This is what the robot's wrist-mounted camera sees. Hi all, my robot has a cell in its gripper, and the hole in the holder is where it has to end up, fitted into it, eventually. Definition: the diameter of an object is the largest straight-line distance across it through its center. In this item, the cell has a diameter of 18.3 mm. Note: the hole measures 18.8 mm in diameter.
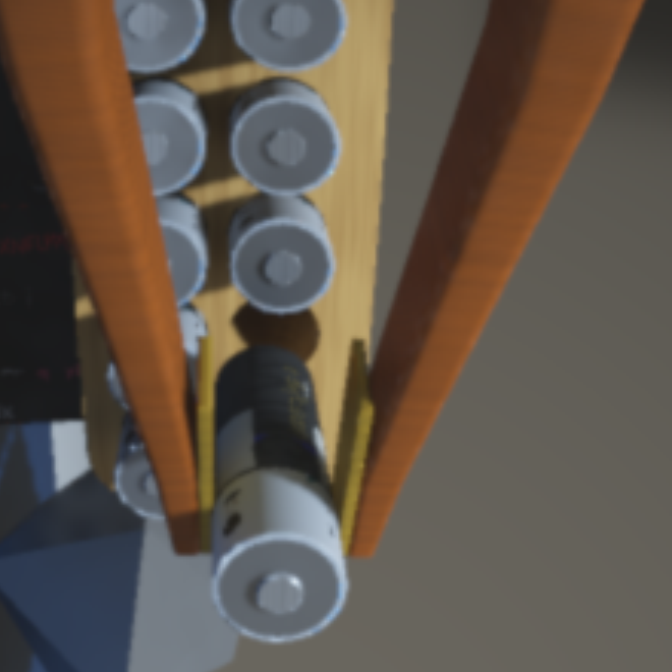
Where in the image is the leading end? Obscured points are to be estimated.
[263, 388]
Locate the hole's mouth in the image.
[273, 334]
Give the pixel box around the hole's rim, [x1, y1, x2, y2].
[228, 293, 319, 374]
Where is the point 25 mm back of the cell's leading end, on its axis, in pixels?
[268, 451]
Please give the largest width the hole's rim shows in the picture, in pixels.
92 px
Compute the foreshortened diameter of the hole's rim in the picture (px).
82 px
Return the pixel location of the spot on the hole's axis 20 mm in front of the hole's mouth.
[278, 373]
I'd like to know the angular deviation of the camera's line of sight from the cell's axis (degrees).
25°
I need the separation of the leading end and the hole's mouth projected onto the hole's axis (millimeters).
25.7 mm
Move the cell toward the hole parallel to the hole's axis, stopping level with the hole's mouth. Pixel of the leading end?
[259, 337]
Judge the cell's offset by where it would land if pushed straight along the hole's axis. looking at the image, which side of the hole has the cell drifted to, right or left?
left
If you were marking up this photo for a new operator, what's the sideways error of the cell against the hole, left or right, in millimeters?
Left, 2.9 mm
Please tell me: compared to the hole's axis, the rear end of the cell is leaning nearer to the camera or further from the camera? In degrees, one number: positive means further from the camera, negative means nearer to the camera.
0
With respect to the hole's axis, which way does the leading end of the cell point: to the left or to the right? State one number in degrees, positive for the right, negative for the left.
0
